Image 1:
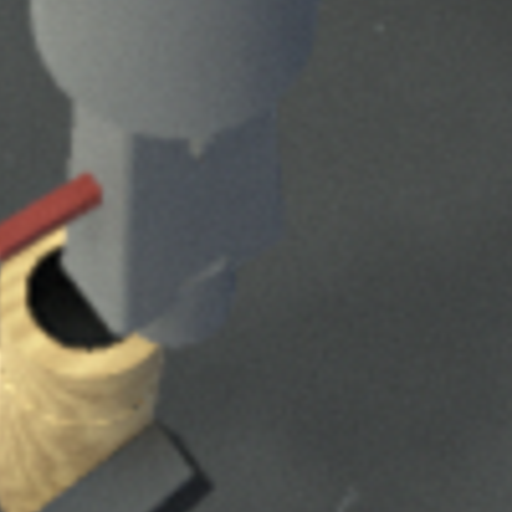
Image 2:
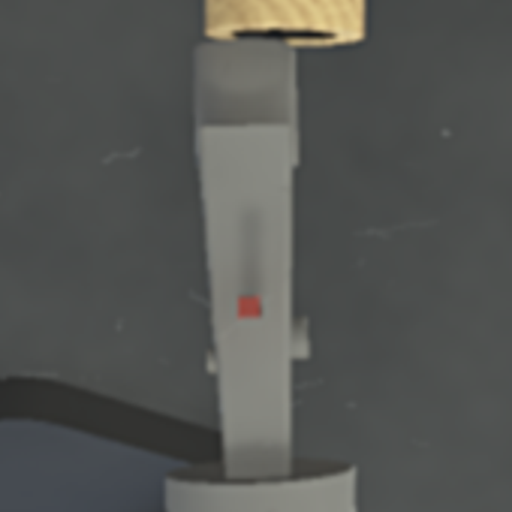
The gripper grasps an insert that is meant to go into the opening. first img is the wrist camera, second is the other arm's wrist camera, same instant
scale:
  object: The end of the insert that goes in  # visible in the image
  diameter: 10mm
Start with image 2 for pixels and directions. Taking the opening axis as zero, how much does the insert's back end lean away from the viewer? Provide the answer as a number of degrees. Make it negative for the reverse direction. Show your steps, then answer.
If it were straight, the insert would be seen about 84° from end-on
It's seen about 80° from end-on
Its back end leans 84 - 80 = 4° toward the viewer, so its tip points away from the viewer
Final answer: -4
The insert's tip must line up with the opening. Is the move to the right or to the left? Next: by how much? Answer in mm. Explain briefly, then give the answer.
Tip at (243, 47), opening at (284, 34)
Gap along the axis ≈ 0.5 mm
Pushed straight in, it lands at (243, 41)
Its miss has a component of 40.8 px to the left
Scale that way ≈ 10.42 px/mm
Offset = 40.8 / 10.42 = 3.9 mm
Final answer: right, 3.9 mm
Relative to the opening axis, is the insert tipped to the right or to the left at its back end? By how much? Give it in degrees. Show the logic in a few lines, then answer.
Tip at (243, 47)
30 mm back along its center line: (254, 351)
If it were straight, that would be at (239, 350)
The difference has a component of 15.2 px to the right
At about 10.01 px/mm, that's 15.2 / 10.01 = 1.5 mm
Its back end leans asin(1.5 / 30) = 3° that way, so its tip points to the left
Final answer: right, 3°
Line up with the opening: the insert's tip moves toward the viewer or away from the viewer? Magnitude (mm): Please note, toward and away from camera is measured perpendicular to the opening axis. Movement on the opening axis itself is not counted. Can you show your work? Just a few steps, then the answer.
Image 2: tip at (243, 47), opening at (284, 34)
Image 1: tip at (174, 294), opening at (86, 295)
Let g be the gap along the axis, d the offset away from image 2's camera, and s the offset to the right in image 2
s ≈ -3.9 mm
In image 2 it looks 1.3 mm out along the axis: 0.99 g + 0.12 d = 1.3
In image 1 it looks 7.2 mm across the axis (right is positive): 0.78 d - 0.63 s = 7.2
Solving: g = 0.6 mm, d = 6.1 mm
Final answer: toward, 6.1 mm
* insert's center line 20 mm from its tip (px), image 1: (174, 175)
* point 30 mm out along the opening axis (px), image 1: (106, 109)
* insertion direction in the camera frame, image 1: [-0.11, 0.27, 0.96]
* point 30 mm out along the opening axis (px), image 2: (279, 352)
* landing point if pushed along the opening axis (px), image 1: (173, 297)
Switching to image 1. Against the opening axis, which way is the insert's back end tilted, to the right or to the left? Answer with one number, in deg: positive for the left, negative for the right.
5
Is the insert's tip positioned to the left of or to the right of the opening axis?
right
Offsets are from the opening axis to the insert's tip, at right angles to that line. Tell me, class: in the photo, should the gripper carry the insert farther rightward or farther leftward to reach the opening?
It should carry it farther leftward.
